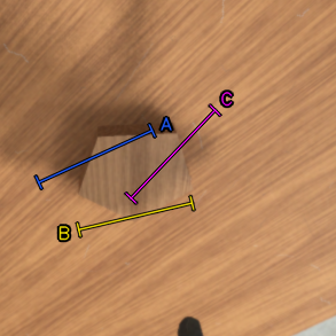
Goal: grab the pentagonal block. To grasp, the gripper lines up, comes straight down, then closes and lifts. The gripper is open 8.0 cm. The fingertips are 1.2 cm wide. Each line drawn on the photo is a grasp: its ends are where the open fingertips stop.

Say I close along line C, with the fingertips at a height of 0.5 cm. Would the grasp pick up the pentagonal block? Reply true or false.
false
